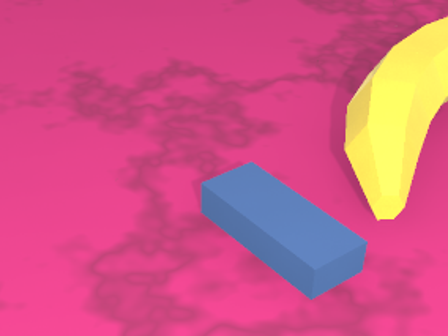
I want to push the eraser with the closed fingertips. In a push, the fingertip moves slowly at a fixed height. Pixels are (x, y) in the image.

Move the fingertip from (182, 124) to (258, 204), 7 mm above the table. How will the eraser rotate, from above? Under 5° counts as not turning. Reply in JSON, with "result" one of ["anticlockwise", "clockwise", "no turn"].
{"result": "no turn"}
